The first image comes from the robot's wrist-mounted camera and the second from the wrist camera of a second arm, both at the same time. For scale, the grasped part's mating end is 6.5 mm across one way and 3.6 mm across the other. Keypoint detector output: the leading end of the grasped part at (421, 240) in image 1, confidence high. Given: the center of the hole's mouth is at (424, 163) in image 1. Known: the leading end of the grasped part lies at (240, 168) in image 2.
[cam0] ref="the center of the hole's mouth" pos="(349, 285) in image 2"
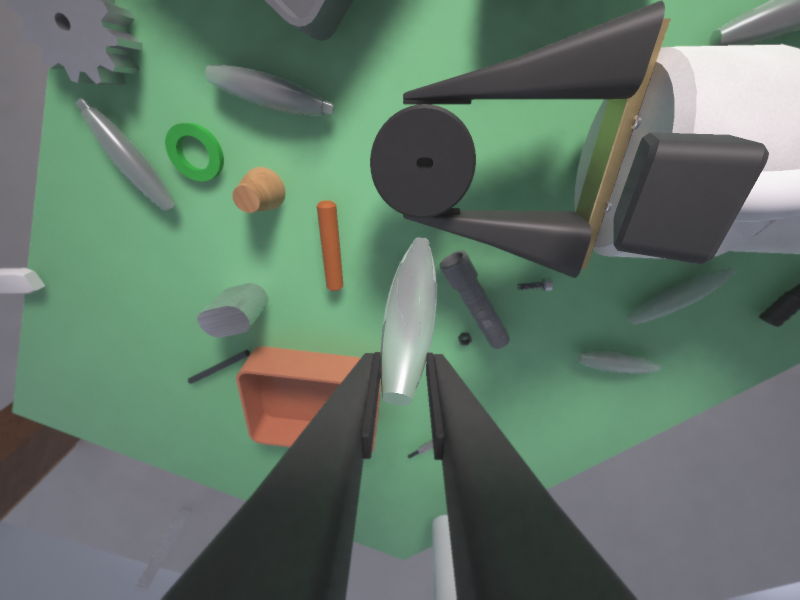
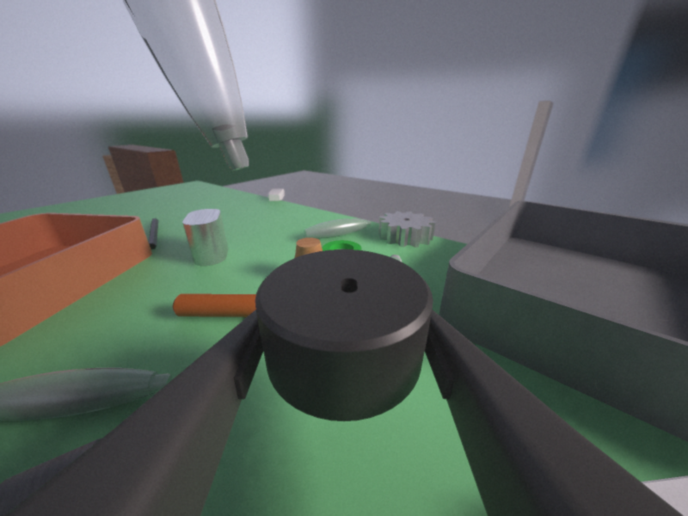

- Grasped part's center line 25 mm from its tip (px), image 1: (414, 284)
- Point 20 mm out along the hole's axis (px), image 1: (425, 171)
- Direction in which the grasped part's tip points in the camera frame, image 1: [0.14, -0.74, 0.66]
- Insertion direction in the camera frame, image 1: [0.06, -0.52, 0.85]
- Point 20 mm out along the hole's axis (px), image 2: (349, 213)
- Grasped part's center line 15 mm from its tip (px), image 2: (210, 93)
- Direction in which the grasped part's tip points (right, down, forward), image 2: [0.28, 0.89, 0.35]
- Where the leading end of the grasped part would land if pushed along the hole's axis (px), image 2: (259, 283)
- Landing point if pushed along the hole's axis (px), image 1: (421, 217)

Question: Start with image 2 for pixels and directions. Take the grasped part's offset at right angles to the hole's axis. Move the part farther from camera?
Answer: No

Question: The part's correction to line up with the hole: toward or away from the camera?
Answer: Toward

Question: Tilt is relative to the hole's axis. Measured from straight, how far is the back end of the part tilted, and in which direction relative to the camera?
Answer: 8°, away from the camera

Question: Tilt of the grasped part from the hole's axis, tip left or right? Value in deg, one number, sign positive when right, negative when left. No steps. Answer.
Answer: 15

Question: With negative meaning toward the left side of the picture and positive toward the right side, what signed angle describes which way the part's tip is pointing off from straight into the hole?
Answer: +15°

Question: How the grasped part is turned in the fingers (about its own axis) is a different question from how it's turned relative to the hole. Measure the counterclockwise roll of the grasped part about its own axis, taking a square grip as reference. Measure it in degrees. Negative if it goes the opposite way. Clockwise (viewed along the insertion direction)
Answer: 2

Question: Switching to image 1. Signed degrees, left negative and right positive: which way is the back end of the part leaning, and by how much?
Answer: -5°
